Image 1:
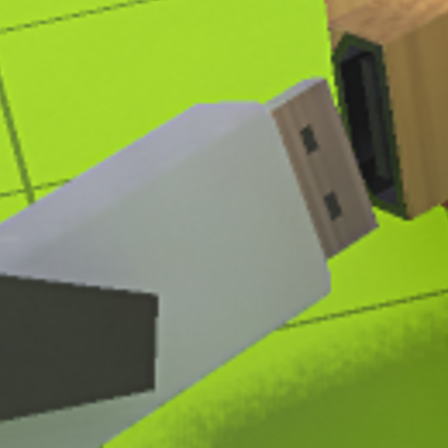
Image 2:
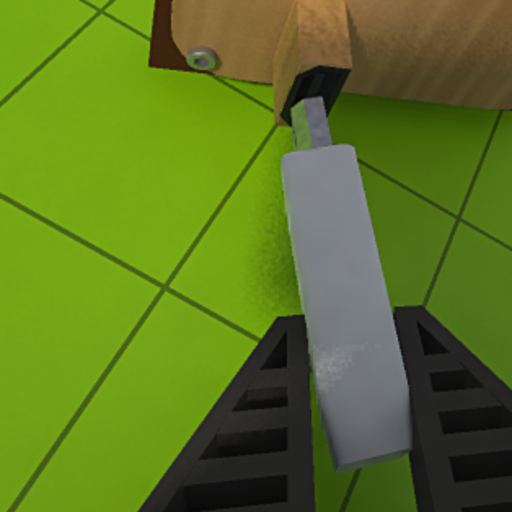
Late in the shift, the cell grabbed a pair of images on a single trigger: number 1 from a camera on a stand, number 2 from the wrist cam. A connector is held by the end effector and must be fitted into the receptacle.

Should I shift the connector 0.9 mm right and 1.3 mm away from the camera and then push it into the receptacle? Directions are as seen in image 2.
No. That move goes the wrong way. Tilt the connector's rear end 7° left, pivoting on its tip. Turn it 15° clockwise, as seen from its rear end. Shift the connector 0.9 mm right and 1.3 mm toward the camera. Then push it straight in.

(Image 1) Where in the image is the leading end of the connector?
x=337, y=152

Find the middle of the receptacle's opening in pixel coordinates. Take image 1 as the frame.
x=367, y=123

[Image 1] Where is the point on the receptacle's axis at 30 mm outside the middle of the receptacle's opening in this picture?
x=95, y=266

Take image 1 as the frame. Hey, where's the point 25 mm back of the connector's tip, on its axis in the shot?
x=134, y=281

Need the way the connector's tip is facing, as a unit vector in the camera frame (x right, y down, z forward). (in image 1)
[0.68, -0.49, 0.54]

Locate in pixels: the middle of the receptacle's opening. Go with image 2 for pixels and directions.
x=311, y=99

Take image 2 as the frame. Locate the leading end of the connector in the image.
x=306, y=122

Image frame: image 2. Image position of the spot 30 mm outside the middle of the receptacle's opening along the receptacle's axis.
x=322, y=292

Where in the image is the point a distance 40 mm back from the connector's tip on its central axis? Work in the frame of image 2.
x=360, y=399

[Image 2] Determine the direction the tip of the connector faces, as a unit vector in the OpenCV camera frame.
[-0.22, -0.86, 0.46]

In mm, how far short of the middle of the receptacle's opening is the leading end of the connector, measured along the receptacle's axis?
3.3 mm

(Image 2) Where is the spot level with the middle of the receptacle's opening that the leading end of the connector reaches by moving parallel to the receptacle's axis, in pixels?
x=305, y=104

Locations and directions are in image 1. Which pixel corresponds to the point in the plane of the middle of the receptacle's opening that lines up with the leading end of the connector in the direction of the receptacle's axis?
x=365, y=136

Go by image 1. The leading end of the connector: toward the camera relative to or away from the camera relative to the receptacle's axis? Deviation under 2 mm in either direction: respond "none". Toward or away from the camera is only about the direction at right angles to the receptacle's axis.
none
